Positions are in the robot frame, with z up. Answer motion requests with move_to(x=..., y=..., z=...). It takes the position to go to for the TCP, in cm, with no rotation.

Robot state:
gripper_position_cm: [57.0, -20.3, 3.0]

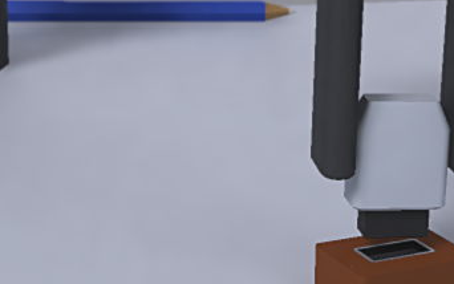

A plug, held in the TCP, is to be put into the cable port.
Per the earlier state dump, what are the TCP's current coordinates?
[57.0, -20.3, 3.0]
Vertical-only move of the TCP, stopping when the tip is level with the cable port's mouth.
move_to(x=57.0, y=-20.3, z=2.7)
